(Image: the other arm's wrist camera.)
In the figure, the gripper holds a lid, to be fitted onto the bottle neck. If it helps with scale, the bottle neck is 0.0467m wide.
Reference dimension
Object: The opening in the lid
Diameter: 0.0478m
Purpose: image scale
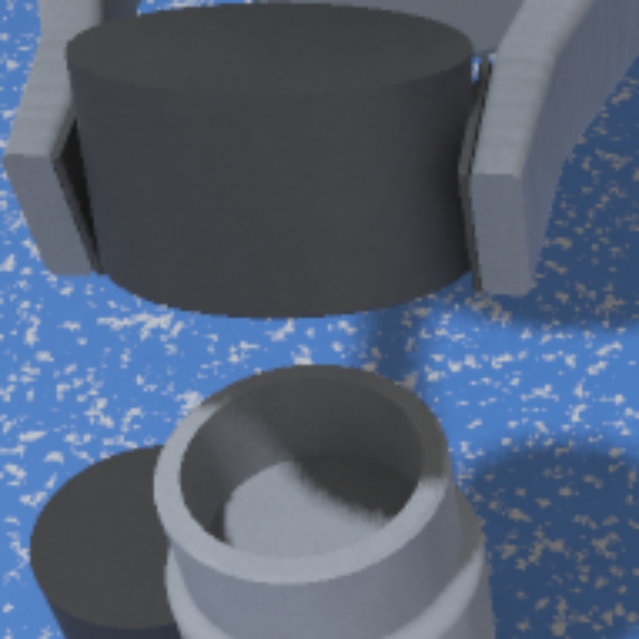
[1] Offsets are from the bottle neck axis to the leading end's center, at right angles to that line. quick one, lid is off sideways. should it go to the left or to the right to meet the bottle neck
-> to the left
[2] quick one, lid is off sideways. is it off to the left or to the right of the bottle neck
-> to the right
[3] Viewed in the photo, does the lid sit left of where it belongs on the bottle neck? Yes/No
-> No
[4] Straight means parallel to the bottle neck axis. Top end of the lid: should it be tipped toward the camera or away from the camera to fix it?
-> toward
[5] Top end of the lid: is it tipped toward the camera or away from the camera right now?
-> away
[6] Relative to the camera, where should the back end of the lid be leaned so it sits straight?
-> Toward the camera
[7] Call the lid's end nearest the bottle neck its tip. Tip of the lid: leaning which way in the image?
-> Left
